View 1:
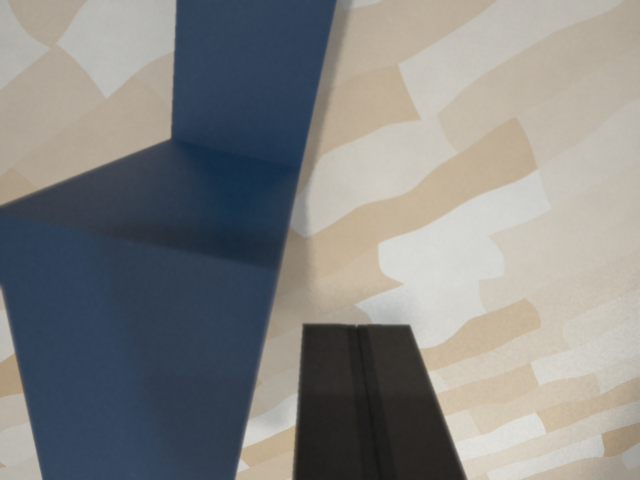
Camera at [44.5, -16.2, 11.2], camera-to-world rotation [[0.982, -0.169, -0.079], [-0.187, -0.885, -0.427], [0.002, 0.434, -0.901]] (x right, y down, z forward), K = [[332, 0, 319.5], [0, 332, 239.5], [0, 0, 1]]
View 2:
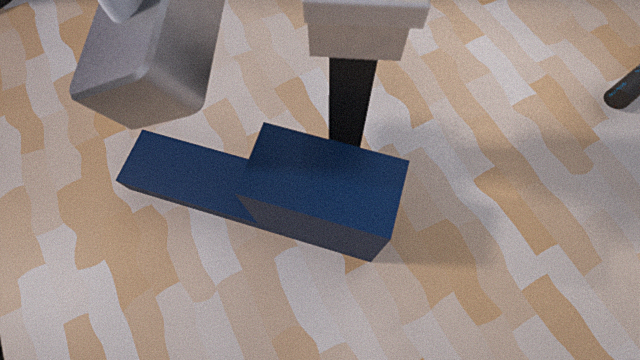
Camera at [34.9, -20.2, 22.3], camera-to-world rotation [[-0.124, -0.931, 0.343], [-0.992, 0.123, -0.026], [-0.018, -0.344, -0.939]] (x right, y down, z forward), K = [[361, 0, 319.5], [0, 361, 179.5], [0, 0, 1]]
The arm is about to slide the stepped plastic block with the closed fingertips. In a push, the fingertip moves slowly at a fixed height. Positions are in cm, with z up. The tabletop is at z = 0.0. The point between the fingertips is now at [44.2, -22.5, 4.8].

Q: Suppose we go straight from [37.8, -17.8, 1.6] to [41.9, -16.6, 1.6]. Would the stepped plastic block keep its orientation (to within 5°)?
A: No.
